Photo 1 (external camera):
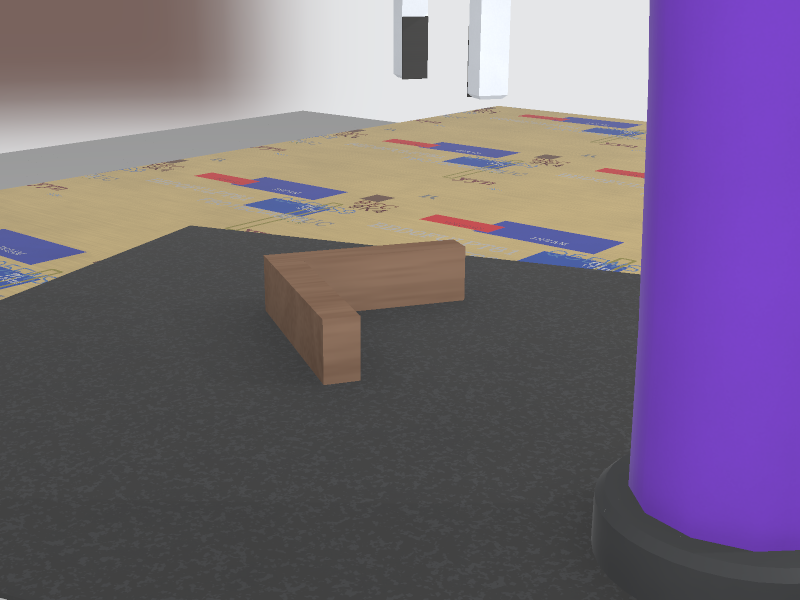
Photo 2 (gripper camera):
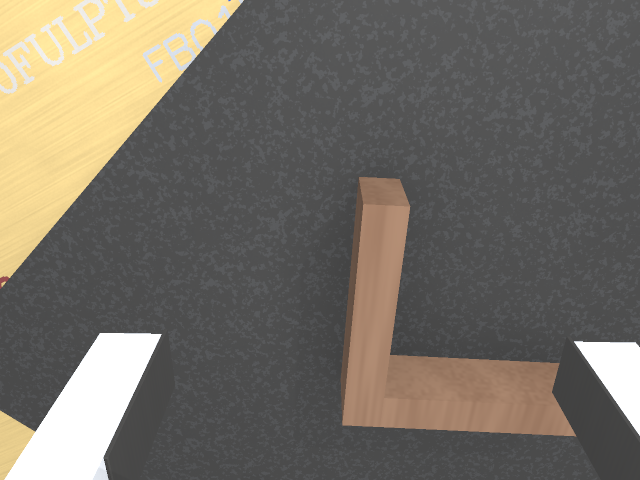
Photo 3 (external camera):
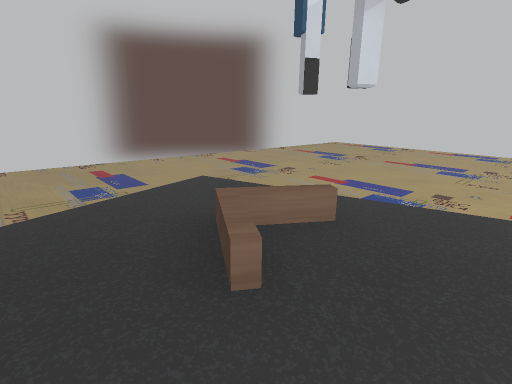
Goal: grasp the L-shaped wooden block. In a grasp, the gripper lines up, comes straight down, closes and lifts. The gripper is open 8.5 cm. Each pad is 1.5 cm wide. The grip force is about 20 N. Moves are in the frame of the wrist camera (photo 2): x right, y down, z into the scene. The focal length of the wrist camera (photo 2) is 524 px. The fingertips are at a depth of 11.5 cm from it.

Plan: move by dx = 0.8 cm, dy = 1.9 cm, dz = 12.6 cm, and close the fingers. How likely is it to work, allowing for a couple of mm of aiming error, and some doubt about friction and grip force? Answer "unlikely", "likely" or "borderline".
likely

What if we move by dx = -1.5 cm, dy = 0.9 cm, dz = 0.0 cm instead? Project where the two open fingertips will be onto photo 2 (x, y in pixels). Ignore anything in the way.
(104, 400) and (491, 407)

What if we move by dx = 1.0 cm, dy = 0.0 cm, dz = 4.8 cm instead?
(248, 323) and (521, 328)

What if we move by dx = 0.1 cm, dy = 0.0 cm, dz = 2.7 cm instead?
(204, 334) and (516, 340)

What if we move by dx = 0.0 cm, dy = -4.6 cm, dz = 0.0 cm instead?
(171, 150) and (558, 156)

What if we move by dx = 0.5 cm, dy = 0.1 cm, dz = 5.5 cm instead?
(235, 322) and (497, 326)

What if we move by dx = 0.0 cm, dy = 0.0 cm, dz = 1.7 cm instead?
(191, 342) and (527, 348)

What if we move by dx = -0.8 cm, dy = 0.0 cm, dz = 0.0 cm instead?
(134, 357) and (521, 364)

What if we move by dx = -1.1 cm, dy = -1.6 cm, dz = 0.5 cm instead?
(132, 281) and (502, 287)
